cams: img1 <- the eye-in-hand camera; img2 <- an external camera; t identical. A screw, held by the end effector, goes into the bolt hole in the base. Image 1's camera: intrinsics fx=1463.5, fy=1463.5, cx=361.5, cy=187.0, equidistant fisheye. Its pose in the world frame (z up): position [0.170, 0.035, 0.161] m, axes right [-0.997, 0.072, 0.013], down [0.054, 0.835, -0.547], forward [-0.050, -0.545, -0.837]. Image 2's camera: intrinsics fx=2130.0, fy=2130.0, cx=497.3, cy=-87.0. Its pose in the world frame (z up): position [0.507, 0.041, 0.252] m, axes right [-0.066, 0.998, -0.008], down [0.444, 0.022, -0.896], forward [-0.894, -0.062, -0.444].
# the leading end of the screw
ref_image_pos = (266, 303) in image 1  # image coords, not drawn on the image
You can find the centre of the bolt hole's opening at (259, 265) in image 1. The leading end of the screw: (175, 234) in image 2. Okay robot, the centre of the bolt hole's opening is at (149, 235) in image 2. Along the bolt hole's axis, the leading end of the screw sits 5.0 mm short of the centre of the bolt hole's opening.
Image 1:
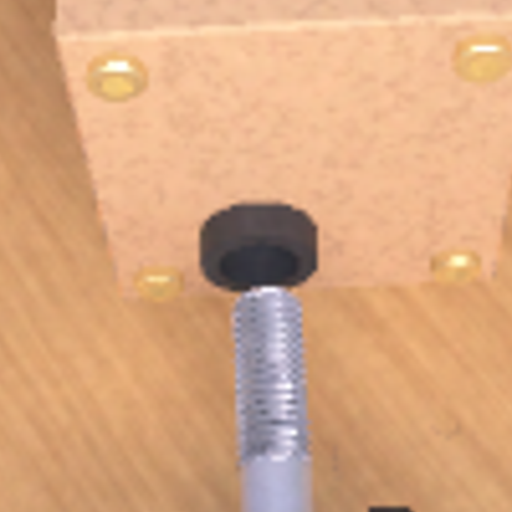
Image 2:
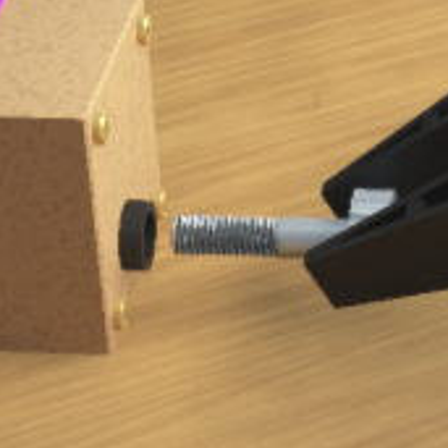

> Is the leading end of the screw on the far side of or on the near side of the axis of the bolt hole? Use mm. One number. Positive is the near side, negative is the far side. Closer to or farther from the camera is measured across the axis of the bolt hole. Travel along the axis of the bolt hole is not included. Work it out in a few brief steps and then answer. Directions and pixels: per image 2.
Image 2: tip at (175, 234), bolt hole at (149, 235)
Image 1: tip at (266, 303), bolt hole at (259, 265)
Let g be the gap along the axis, d the offset away from image 2's camera, and s the offset downward in image 2
s ≈ -0.4 mm
In image 2 it looks 5.0 mm out along the axis: 0.98 g + 0.22 d = 5.0
In image 1 it looks 0.7 mm across the axis (right is positive): 0.83 d - 0.56 s = 0.7
Solving: g = 5.0 mm, d = 0.6 mm
Final answer: -0.6
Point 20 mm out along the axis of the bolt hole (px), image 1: (266, 424)
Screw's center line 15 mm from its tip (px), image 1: (272, 424)
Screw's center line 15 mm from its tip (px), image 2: (253, 236)
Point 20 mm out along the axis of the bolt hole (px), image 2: (252, 238)
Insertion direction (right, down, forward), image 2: [-1.00, -0.02, 0.06]
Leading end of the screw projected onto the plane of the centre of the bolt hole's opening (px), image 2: (149, 233)
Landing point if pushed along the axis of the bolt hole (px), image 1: (265, 265)
